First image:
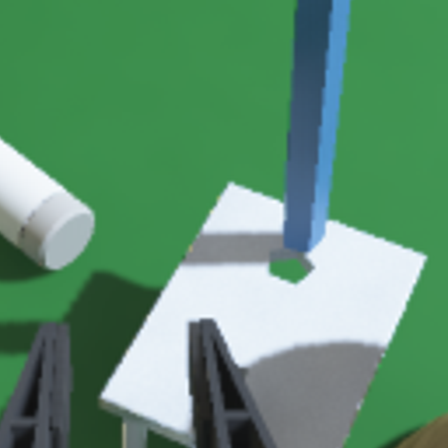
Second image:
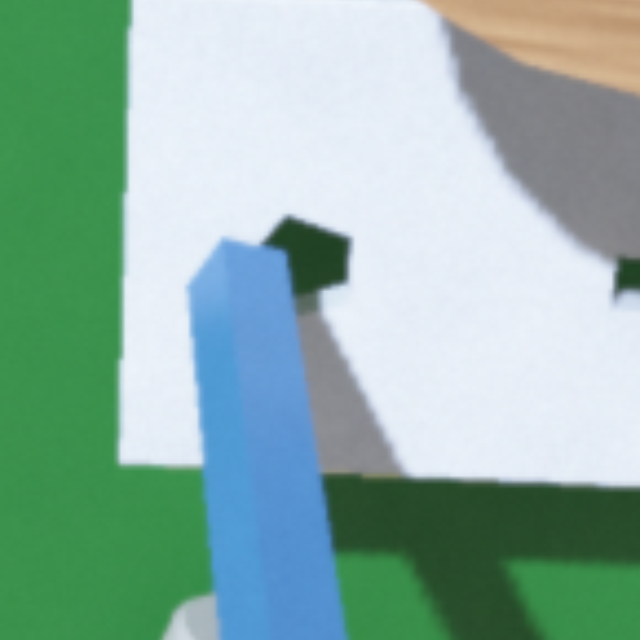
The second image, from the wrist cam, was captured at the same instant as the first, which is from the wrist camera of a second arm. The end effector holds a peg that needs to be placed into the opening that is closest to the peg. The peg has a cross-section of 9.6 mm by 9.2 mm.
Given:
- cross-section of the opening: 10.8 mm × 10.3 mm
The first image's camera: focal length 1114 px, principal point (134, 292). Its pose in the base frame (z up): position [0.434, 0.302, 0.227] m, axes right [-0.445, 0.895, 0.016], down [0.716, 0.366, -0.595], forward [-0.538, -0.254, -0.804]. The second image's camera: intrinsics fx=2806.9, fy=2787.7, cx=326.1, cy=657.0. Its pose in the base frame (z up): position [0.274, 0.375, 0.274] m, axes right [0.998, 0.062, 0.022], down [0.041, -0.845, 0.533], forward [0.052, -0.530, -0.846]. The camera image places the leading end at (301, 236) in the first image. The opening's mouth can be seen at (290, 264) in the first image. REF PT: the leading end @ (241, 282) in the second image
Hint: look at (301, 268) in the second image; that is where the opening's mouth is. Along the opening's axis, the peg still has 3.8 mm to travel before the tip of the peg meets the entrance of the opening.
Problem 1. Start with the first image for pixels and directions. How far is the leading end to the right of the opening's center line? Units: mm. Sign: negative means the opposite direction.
1

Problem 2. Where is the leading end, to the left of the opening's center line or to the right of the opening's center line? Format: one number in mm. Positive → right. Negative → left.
1

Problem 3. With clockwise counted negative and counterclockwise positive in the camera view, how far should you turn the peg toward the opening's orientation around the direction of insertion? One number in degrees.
-5°

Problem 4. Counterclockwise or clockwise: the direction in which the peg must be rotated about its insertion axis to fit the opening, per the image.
clockwise

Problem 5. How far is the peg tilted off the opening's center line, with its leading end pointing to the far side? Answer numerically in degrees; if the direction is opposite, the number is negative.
3

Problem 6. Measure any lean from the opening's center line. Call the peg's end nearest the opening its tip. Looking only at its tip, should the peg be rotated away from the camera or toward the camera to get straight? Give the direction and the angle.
Toward the camera, 3°

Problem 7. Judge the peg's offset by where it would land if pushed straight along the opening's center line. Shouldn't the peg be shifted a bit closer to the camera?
Yes

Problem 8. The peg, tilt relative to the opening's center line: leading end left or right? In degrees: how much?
Right, 5 degrees
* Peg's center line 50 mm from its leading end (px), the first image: (315, 69)
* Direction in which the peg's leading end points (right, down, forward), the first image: [0.07, 0.57, 0.82]
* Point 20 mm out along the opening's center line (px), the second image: (305, 363)
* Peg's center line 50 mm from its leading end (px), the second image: (281, 592)
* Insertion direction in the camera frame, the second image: [-0.02, -0.53, 0.85]
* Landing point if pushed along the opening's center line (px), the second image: (241, 265)
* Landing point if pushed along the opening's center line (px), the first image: (299, 247)
